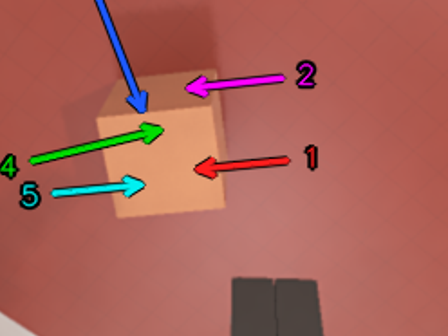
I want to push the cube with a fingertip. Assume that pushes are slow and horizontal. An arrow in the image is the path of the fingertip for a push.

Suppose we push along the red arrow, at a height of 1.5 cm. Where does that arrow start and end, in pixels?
From (286, 160) to (198, 169)

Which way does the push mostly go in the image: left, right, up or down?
left

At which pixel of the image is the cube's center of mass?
(168, 140)

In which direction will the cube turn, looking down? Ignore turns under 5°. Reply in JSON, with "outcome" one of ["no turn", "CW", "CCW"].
{"outcome": "CW"}
